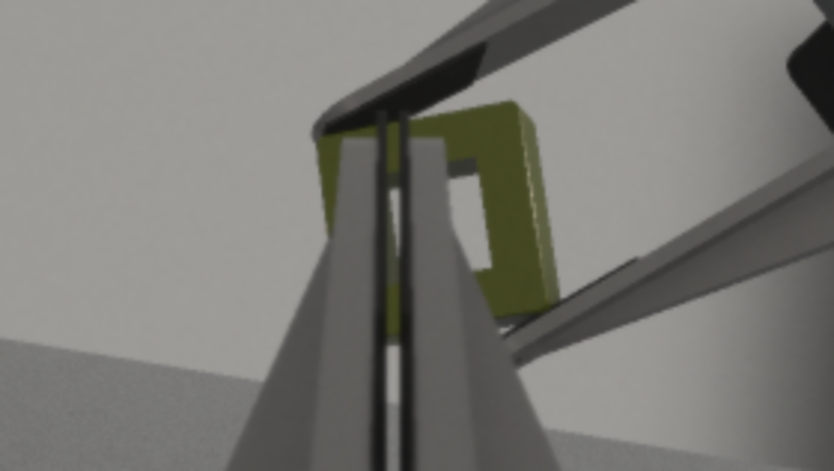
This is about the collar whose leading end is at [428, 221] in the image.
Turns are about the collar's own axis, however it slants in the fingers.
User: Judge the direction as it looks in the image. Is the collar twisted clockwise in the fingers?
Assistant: yes
